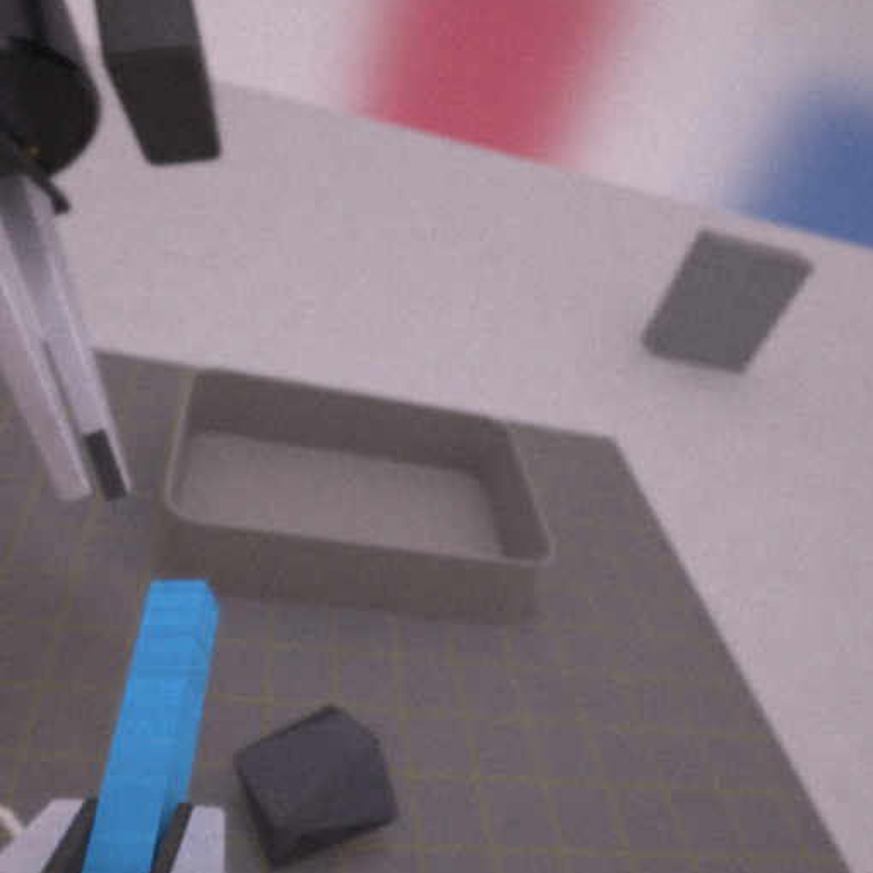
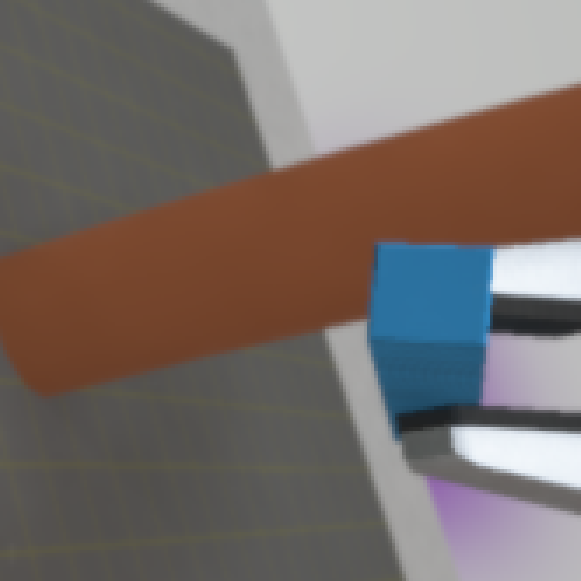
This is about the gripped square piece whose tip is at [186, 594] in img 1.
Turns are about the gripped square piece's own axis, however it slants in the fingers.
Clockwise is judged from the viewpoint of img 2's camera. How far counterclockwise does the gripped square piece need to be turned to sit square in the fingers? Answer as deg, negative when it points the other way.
10.2

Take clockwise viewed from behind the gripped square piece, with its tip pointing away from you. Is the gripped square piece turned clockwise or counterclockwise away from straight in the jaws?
Counterclockwise

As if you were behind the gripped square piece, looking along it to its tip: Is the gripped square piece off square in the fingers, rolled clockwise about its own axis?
No

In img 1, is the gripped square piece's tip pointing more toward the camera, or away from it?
Away

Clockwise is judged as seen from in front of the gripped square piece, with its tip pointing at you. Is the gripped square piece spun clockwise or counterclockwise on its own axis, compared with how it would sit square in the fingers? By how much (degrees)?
Clockwise, 10.2°
